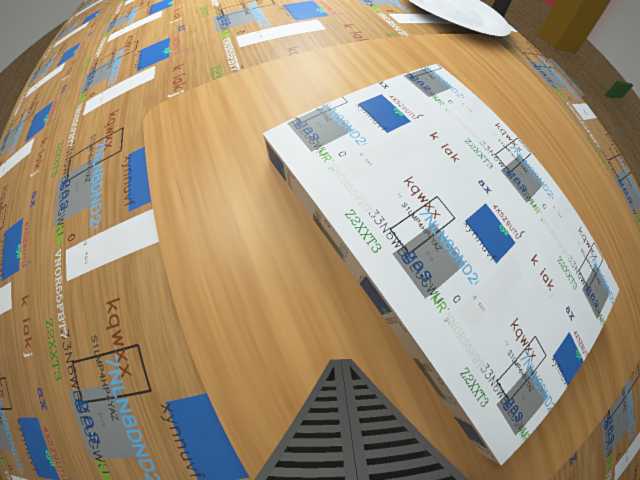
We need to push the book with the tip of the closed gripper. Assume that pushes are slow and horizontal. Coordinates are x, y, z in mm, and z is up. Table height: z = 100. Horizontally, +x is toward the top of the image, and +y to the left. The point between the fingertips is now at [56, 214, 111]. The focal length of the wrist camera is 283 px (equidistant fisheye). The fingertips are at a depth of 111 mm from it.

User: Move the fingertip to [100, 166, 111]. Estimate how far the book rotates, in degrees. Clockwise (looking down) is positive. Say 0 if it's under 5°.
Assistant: 0
